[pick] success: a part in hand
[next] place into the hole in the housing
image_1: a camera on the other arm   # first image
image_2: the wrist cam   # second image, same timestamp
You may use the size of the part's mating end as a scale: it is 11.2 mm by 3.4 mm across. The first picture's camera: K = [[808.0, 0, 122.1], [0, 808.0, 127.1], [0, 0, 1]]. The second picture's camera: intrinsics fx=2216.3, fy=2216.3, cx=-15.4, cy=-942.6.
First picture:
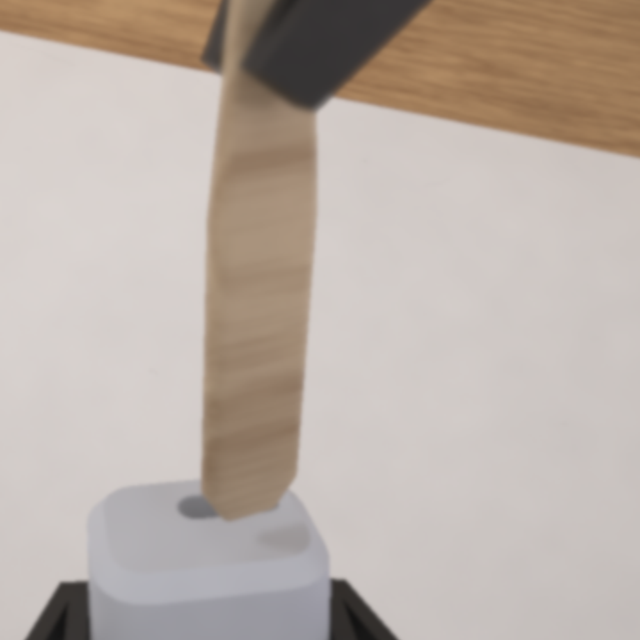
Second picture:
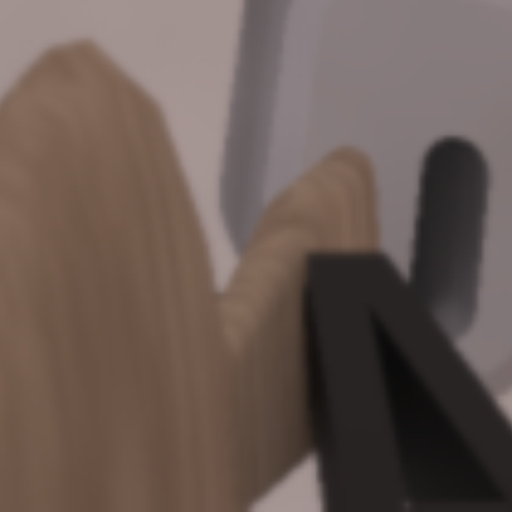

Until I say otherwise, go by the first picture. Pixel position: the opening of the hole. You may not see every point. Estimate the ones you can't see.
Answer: (228, 503)

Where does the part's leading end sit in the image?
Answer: (248, 508)

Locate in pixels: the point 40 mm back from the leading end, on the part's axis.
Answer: (264, 178)

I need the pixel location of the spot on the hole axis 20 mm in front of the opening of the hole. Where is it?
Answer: (227, 345)

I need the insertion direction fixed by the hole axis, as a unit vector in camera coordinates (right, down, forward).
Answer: [0.03, 0.99, 0.16]

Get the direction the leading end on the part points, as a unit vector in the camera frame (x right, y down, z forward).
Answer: [0.02, 0.93, 0.36]

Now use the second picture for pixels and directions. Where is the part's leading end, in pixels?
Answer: (358, 238)

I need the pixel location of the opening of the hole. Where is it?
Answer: (448, 238)

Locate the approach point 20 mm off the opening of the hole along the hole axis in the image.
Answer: (506, 297)

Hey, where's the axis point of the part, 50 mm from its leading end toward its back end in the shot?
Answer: (270, 359)

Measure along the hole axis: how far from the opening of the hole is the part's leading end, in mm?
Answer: 3.7 mm

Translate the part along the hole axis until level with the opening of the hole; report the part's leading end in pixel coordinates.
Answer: (351, 228)

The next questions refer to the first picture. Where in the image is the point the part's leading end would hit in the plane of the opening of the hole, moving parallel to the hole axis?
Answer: (248, 538)

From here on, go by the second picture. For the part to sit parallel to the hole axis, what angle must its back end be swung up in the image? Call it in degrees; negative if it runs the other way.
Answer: -3

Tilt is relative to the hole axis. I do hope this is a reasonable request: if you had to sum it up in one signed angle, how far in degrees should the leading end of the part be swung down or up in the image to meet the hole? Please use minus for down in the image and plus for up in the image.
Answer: +3°

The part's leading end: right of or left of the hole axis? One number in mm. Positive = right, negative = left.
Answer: -6.4

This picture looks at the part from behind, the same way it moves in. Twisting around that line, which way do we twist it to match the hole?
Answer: Clockwise.

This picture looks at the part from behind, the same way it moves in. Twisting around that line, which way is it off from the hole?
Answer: Counterclockwise.

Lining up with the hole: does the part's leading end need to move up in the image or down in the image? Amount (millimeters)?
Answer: down, 0.5 mm

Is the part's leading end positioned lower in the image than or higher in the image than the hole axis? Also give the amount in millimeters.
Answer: higher, 0.5 mm

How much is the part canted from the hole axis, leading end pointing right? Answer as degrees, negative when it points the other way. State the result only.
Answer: 12

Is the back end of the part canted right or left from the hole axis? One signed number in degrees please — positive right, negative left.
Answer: -12

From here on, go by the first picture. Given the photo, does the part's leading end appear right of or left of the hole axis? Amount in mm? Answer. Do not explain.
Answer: right, 2.2 mm
